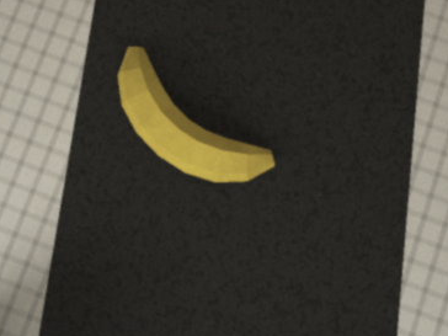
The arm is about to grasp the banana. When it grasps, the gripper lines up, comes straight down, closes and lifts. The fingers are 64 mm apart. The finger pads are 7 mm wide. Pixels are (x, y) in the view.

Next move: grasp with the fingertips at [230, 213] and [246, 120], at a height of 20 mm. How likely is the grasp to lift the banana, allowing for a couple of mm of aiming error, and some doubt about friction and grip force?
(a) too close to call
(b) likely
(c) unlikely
a
